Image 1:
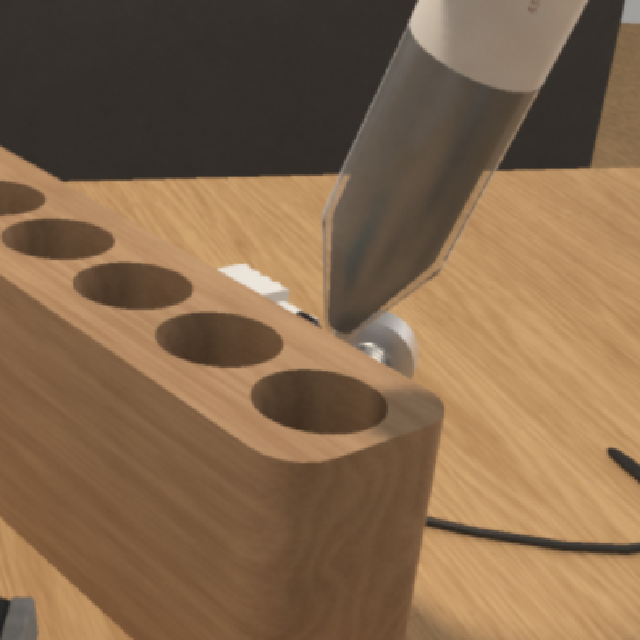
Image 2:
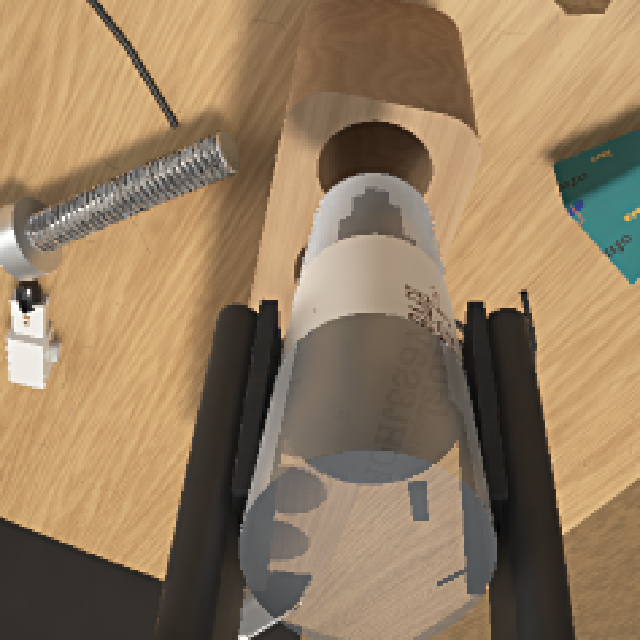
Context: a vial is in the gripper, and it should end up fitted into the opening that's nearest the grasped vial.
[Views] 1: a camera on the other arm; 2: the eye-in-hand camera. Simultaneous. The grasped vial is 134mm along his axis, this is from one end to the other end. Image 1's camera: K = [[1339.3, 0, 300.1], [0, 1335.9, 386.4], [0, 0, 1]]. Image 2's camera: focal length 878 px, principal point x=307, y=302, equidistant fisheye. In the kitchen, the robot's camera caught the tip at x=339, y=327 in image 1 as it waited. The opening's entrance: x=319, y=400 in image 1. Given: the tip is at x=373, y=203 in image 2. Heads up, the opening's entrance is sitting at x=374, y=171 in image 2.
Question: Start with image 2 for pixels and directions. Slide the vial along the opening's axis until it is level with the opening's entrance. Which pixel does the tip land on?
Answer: x=374, y=162
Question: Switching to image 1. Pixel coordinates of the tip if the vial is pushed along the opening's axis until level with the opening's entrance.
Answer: x=329, y=404
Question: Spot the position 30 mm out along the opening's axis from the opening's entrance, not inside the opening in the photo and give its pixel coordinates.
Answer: x=335, y=273
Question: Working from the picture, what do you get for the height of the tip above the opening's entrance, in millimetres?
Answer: 18.4
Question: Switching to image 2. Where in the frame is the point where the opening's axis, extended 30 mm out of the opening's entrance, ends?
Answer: x=373, y=240
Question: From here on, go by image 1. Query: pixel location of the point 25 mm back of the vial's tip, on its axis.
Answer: x=385, y=234
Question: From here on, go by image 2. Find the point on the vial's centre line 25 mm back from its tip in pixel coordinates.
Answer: x=373, y=234
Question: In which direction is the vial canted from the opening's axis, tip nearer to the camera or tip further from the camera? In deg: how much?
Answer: 19° further
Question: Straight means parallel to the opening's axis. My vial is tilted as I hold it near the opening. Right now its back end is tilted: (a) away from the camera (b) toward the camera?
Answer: b
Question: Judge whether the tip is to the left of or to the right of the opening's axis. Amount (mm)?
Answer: 0.2 mm left
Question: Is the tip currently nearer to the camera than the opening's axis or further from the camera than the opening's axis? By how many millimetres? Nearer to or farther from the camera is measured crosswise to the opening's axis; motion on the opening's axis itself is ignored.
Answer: 2.6 mm nearer
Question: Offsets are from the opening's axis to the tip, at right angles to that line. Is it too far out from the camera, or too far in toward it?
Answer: Too far in toward the camera, 2.6 mm.
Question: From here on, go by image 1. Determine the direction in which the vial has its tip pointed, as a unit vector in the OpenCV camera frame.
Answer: [-0.35, 0.72, 0.59]
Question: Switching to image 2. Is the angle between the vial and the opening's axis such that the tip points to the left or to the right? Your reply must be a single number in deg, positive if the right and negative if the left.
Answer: 0
